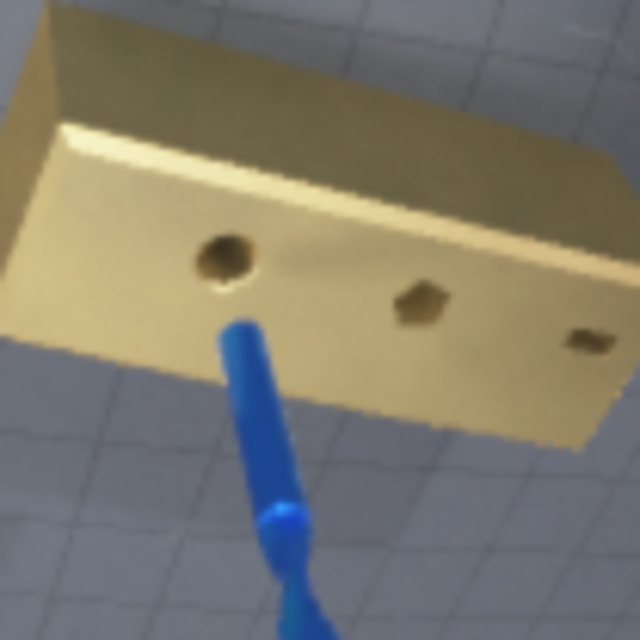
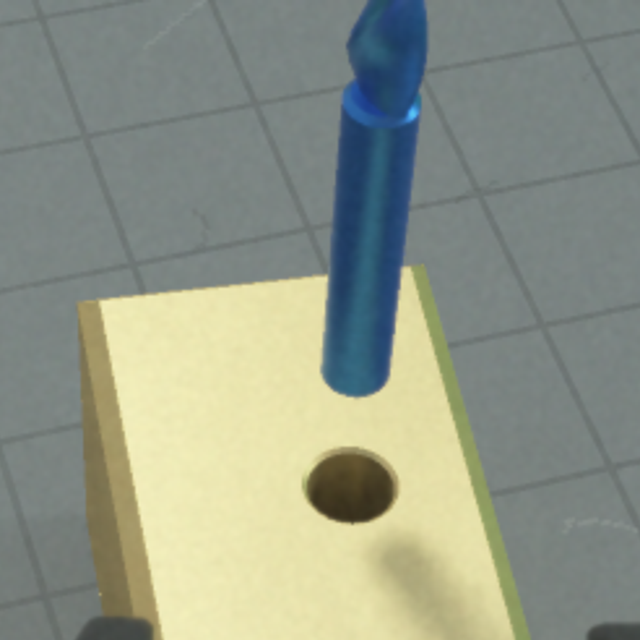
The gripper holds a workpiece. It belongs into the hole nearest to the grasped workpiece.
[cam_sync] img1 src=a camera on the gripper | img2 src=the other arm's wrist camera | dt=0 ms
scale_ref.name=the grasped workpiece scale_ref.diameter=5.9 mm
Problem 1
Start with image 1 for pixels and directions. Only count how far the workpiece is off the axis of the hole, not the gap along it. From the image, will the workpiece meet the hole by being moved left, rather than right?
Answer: No
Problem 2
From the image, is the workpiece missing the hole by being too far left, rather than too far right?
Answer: Yes
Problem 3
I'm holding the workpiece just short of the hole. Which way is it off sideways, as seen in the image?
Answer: Left.
